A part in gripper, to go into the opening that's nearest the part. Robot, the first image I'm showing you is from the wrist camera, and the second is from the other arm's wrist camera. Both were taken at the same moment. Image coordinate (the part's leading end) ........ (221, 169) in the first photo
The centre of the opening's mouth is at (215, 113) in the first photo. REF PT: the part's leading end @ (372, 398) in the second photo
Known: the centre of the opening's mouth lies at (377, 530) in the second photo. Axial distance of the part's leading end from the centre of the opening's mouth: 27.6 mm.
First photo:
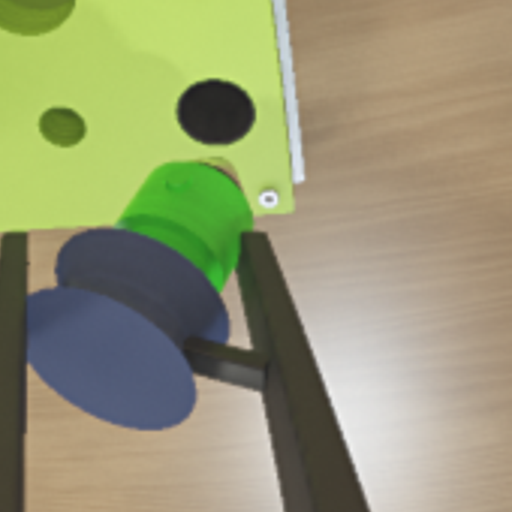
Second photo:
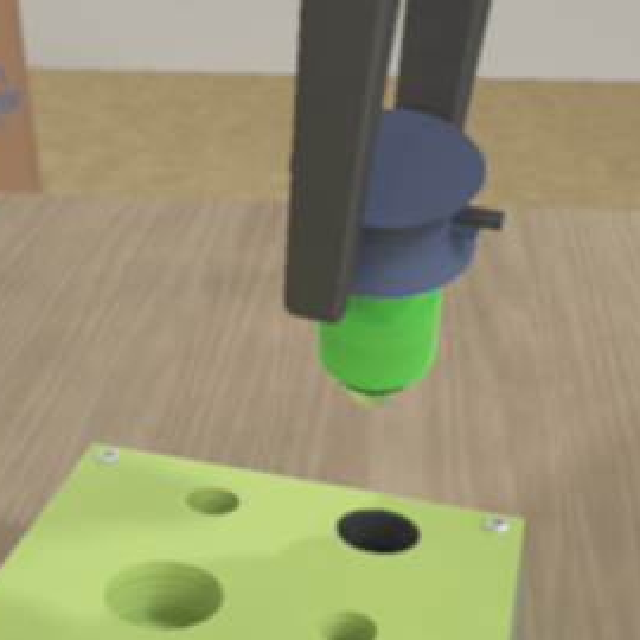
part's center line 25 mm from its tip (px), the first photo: (170, 254)
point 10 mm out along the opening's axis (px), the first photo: (213, 139)
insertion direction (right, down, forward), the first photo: [0.19, -0.63, 0.76]
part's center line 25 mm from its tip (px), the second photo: (378, 295)
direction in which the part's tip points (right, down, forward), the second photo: [-0.01, 0.57, 0.82]
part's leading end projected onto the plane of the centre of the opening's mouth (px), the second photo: (357, 518)
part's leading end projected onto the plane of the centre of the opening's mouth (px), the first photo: (227, 93)

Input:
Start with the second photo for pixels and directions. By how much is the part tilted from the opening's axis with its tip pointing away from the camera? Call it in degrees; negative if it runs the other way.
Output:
18

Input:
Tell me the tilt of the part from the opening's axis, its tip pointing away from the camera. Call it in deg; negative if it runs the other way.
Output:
18

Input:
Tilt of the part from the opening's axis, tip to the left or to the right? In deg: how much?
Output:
right, 2°

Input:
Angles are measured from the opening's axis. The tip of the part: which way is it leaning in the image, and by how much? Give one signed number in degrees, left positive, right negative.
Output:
-2°

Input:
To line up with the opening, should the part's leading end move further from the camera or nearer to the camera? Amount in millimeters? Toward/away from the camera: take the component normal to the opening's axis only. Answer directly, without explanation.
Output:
nearer, 3.6 mm

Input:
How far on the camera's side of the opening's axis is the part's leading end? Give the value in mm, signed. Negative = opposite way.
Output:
-3.6

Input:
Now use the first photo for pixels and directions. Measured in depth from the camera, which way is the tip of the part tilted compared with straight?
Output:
Toward the camera

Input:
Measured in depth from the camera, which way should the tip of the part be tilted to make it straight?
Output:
Away from the camera
